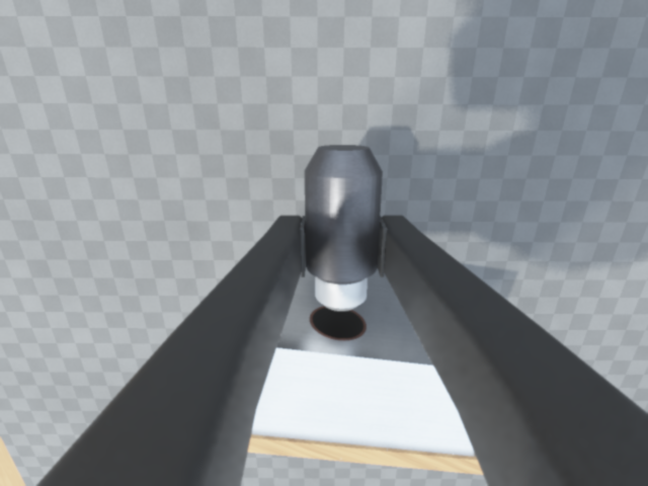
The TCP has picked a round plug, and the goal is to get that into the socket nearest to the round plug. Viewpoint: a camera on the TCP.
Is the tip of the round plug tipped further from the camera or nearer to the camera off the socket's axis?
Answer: nearer
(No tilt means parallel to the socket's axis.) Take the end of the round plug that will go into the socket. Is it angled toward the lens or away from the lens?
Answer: Toward the lens
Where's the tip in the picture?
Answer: [340, 301]
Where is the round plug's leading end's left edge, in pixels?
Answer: [323, 300]
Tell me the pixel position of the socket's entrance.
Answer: [337, 321]
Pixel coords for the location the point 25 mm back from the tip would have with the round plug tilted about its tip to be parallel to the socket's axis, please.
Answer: [352, 237]
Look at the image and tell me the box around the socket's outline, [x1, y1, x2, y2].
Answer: [312, 306, 363, 338]
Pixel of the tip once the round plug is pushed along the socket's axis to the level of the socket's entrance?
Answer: [337, 317]
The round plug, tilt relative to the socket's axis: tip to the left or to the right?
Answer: right
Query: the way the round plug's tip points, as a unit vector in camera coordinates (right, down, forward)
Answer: [0.00, 0.93, 0.36]
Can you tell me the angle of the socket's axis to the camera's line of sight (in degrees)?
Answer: 54
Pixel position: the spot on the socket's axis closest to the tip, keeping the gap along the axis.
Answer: [341, 305]
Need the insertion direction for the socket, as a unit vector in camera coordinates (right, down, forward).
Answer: [-0.14, 0.90, 0.41]
